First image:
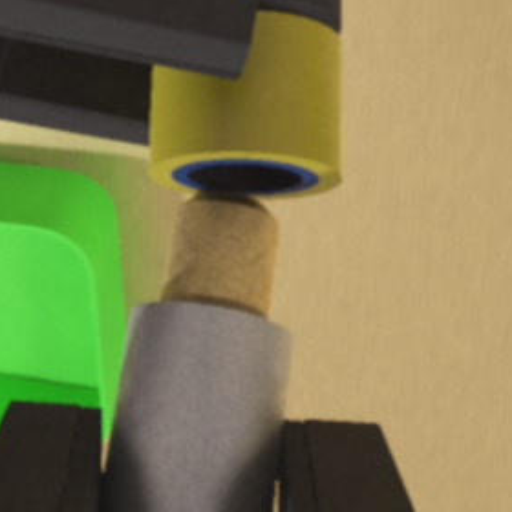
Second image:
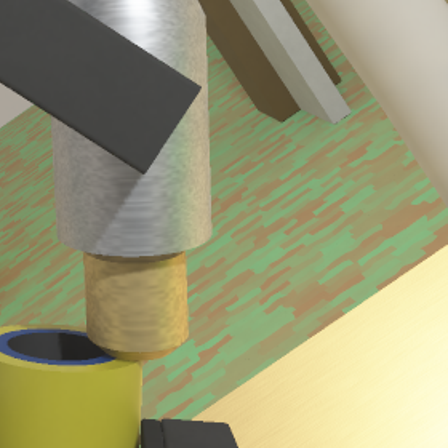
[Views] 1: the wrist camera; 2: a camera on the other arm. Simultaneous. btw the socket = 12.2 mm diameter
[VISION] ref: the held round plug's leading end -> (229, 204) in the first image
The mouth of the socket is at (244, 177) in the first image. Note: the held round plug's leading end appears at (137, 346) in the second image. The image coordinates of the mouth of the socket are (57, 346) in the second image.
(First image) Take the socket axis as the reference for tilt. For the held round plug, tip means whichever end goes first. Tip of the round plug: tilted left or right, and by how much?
Right by 6°
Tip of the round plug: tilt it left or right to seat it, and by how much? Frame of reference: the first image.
Left by 6°
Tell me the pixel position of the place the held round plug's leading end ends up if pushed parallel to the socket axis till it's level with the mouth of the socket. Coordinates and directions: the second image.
(137, 353)
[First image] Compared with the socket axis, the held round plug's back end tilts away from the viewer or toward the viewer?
toward
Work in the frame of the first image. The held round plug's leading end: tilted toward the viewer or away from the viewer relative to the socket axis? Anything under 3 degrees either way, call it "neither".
away
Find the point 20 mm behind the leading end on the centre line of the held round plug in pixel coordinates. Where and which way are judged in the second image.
(131, 182)
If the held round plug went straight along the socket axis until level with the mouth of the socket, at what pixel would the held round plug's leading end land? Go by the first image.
(229, 197)
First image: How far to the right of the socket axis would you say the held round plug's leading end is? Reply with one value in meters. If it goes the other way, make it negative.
-0.002
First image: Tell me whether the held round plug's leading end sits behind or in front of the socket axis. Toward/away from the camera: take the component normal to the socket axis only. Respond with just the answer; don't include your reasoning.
behind
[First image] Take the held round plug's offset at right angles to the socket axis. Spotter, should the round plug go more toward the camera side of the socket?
Yes
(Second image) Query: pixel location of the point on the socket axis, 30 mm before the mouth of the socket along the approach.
(67, 97)
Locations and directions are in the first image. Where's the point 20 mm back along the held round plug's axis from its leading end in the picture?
(203, 380)
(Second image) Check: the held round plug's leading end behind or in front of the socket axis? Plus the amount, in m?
0.000 m
